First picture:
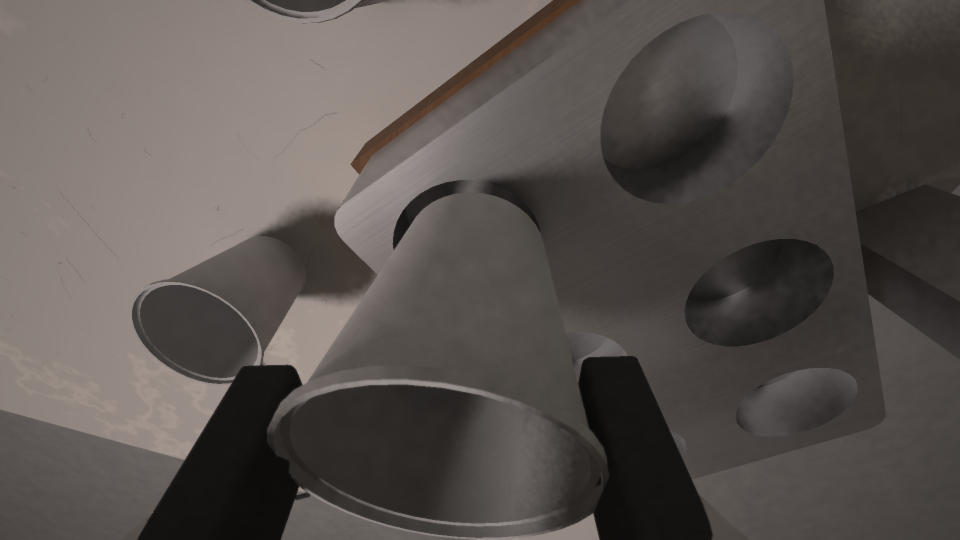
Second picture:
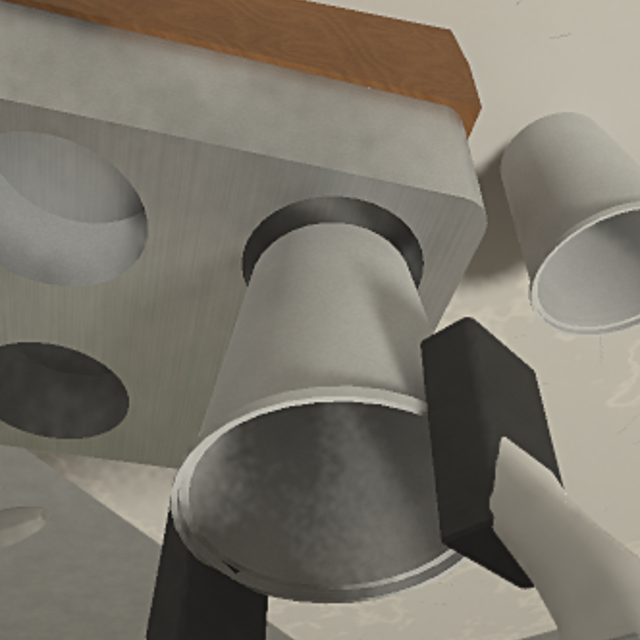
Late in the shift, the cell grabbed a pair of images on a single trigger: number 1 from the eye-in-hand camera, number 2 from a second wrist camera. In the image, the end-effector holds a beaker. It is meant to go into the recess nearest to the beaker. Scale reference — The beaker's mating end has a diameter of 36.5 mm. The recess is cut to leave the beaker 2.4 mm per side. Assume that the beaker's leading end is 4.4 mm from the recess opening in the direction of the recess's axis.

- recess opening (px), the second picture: (332, 269)
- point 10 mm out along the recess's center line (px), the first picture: (466, 271)
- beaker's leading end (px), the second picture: (331, 291)
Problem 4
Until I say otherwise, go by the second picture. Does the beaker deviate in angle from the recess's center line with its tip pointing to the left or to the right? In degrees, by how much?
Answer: left, 1°
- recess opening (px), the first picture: (467, 250)
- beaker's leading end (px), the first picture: (474, 253)
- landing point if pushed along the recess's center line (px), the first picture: (475, 245)
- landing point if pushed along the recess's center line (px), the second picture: (331, 278)
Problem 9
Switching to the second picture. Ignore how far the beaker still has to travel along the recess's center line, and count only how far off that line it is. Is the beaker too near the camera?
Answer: No
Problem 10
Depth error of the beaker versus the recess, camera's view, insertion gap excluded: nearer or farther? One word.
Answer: farther
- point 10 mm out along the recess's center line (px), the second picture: (332, 300)
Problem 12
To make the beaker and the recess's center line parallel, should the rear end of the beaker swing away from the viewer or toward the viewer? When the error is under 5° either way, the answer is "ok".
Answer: away
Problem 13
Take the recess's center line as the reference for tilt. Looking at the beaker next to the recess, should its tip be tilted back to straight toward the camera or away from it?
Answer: Its tip should be tilted back toward the camera.
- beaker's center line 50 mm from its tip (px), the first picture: (445, 428)
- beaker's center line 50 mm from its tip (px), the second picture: (335, 470)
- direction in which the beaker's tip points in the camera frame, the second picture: [-0.02, -0.58, 0.82]
